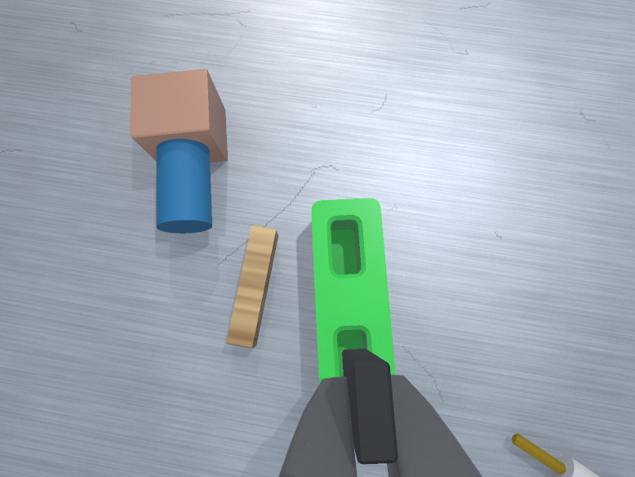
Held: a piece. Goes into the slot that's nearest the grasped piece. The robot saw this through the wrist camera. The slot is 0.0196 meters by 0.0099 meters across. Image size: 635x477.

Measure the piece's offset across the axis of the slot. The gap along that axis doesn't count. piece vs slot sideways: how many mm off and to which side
1.0 mm, left
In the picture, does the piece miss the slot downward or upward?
It misses downward in the picture.
